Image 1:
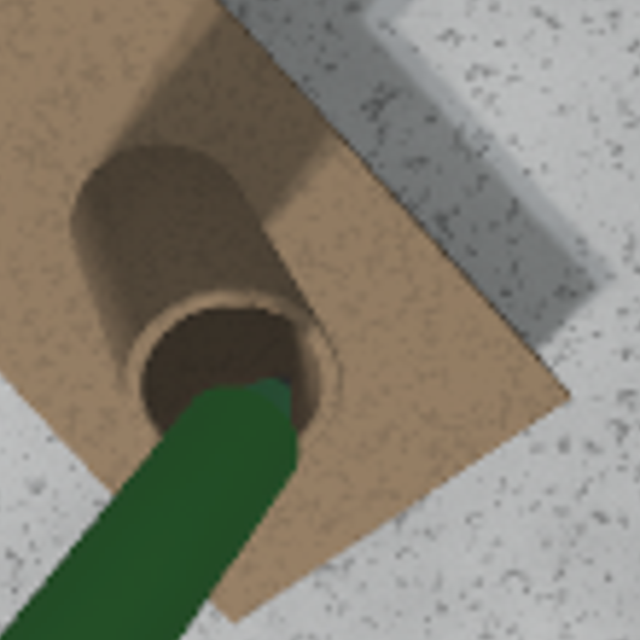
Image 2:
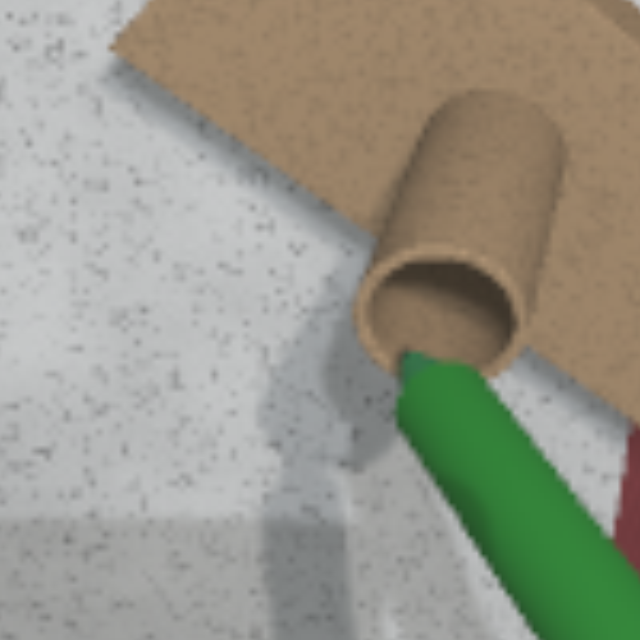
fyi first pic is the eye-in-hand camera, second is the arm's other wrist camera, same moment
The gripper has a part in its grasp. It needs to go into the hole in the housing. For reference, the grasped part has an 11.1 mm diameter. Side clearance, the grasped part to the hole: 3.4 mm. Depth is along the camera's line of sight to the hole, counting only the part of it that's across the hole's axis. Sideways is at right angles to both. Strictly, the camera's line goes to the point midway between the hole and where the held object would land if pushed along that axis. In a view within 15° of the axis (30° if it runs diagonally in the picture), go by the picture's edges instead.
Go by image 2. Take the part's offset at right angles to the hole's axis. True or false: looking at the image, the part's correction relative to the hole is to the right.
True
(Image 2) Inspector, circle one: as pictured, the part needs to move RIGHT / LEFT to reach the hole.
Right
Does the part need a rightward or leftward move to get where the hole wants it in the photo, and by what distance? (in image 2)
Rightward, 3.2 mm
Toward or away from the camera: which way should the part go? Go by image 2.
Toward the camera
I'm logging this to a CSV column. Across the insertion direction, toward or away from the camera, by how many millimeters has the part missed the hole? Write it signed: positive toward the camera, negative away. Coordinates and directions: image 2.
-3.8
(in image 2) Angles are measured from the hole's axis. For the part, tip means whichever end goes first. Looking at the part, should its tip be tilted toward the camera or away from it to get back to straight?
toward
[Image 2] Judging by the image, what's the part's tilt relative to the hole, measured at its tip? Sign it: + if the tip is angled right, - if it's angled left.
-24°
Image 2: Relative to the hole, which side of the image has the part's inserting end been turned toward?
Left
